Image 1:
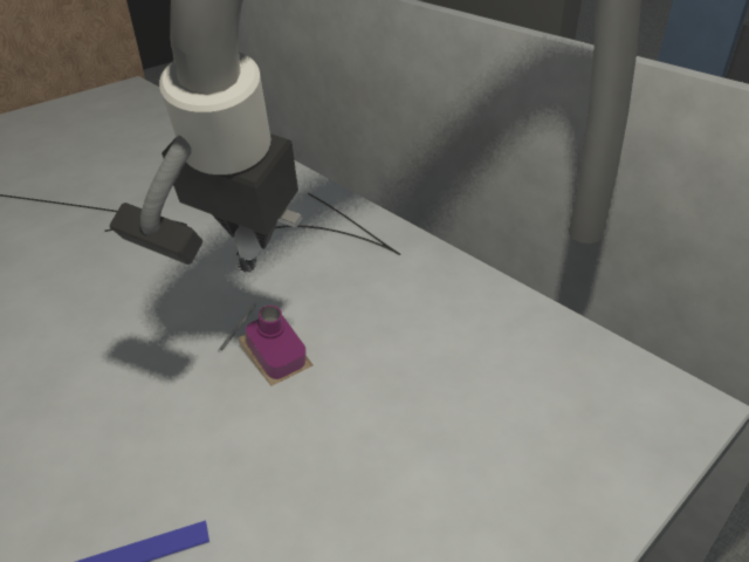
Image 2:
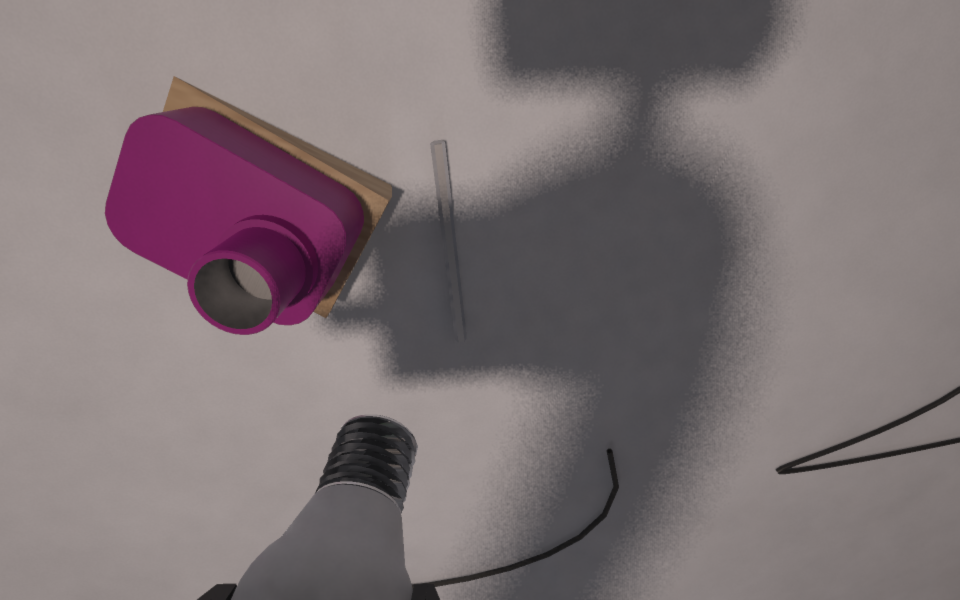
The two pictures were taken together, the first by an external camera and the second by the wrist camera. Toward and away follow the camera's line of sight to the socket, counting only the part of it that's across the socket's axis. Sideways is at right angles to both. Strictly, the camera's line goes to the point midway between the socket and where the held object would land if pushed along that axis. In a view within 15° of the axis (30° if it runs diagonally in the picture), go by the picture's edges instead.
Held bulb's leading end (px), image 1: (246, 267)
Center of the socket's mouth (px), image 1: (270, 313)
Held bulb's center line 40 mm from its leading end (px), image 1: (250, 233)
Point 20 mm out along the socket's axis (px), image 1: (270, 300)
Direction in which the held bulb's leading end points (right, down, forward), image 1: [-0.22, 0.75, 0.63]
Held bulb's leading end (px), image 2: (378, 439)
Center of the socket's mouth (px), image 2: (233, 295)
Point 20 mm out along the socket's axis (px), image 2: (187, 336)
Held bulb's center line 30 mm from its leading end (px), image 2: (333, 585)
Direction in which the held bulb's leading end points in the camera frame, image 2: [0.09, -0.58, 0.81]
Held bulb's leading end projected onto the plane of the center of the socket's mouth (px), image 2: (399, 375)
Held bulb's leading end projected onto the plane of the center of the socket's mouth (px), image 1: (247, 284)
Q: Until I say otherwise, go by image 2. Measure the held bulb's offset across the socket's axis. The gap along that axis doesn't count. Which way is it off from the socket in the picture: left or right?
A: Right
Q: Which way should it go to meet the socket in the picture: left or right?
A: Left
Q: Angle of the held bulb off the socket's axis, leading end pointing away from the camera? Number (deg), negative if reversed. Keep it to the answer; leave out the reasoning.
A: -10
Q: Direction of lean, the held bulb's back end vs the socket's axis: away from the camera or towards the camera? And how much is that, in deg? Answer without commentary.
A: Away, 10 degrees
